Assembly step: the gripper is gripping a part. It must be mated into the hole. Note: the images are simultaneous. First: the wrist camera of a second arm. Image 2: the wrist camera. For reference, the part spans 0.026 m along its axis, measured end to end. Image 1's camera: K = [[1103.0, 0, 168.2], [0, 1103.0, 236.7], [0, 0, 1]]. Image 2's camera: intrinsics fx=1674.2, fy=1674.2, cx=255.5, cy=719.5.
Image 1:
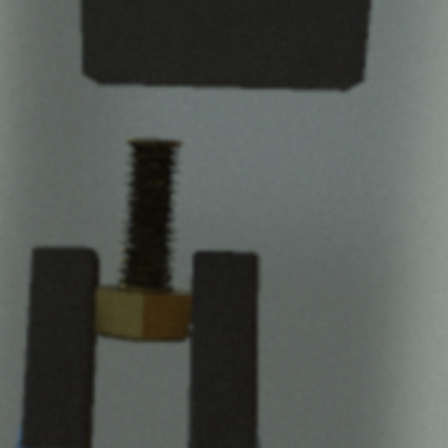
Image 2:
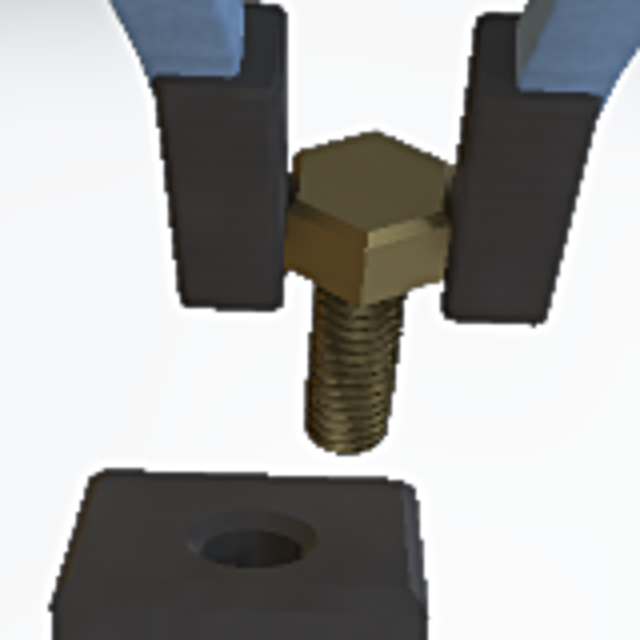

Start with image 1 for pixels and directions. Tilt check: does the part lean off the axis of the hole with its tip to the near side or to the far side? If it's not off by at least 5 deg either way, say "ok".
Far side

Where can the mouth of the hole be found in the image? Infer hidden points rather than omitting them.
(217, 66)

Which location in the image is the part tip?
(154, 139)

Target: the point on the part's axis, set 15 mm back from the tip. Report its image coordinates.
(147, 252)

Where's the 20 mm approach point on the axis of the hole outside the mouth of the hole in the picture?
(213, 209)

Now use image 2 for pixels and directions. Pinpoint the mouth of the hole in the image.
(252, 538)

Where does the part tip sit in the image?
(345, 426)

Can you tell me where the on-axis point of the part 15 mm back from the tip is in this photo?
(359, 295)

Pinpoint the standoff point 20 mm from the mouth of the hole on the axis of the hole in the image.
(256, 326)

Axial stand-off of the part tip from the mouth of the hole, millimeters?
10.6 mm

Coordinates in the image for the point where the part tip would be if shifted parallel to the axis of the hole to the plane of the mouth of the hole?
(340, 535)

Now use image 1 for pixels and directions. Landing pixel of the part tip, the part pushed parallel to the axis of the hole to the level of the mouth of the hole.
(154, 62)

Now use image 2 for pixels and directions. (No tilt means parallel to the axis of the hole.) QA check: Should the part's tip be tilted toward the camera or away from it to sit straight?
The tip should be tilted 23° toward the camera.

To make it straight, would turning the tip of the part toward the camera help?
Yes
